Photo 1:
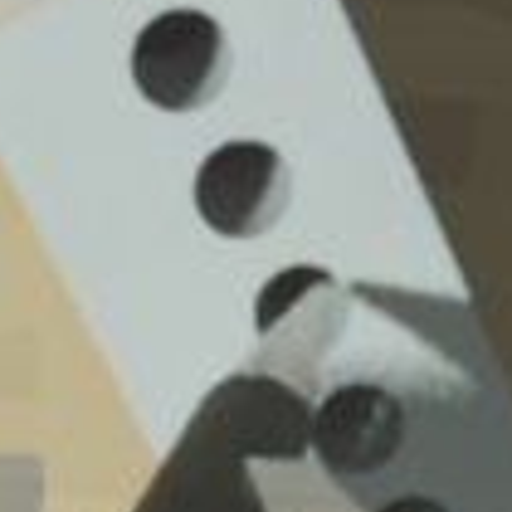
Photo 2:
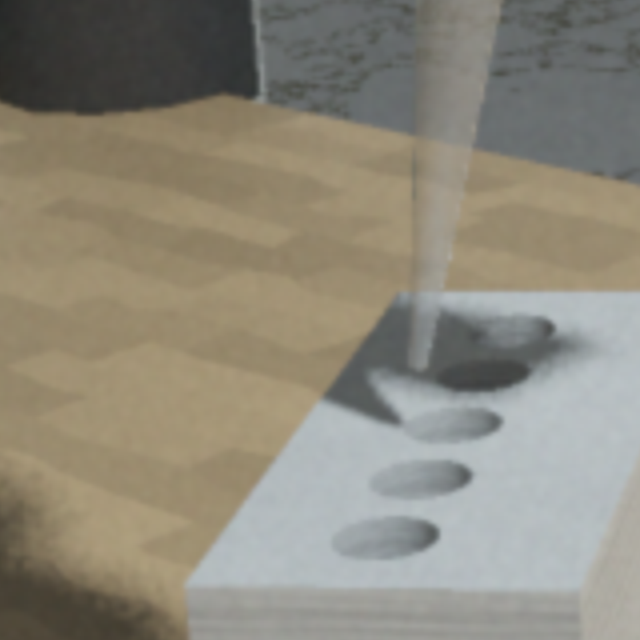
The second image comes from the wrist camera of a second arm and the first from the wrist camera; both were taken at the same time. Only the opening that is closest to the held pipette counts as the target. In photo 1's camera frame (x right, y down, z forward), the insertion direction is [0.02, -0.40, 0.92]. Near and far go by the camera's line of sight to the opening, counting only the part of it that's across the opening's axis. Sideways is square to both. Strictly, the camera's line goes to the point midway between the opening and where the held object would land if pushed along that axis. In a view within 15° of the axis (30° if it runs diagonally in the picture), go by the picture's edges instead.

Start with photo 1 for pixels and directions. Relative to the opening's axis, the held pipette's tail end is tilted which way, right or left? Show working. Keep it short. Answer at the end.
Tip at (320, 293)
50 mm back along its center line: (252, 429)
If it were straight, that would be at (398, 439)
The difference has a component of 125.6 px left
At about 12.71 px/mm, that's 125.6 / 12.71 = 9.9 mm
Its tail end leans asin(9.9 / 50) = 11° that way, so its tip points right
So: Left
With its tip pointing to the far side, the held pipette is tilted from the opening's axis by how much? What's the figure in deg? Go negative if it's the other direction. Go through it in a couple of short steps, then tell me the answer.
Tip at (320, 293)
50 mm back along its center line: (252, 429)
If it were straight, that would be at (398, 439)
The difference has a component of 68.8 px to the near side
At about 11.81 px/mm, that's 68.8 / 11.81 = 5.8 mm
Its tail end leans asin(5.8 / 50) = 7° that way, so its tip points to the far side
So: 7
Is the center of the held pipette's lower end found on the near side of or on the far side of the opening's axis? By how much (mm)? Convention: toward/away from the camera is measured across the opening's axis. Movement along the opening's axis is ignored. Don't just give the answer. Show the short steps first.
Photo 1: tip at (320, 293), opening at (301, 312)
Photo 2: tip at (417, 365), opening at (453, 425)
Let g be the gap along the axis, d the offset away from photo 1's camera, and s the offset to the right in photo 1
s ≈ 2.6 mm
In photo 1 it looks -0.9 mm out along the axis: 0.27 g + 0.96 d - 0.02 s = -0.9
In photo 2 it looks 6.6 mm out along the axis: 0.93 g + 0.35 d + 0.08 s = 6.6
Solving: g = 8.1 mm, d = -3.1 mm
So: 3.1 mm to the near side
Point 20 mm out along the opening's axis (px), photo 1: (324, 361)
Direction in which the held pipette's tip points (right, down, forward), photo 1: [0.25, -0.38, 0.89]
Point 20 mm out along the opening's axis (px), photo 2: (440, 247)
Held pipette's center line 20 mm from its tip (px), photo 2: (436, 194)
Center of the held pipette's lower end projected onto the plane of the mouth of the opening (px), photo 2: (423, 435)
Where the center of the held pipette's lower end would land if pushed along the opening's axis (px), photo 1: (311, 276)
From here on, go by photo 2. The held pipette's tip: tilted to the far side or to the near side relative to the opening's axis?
Far side
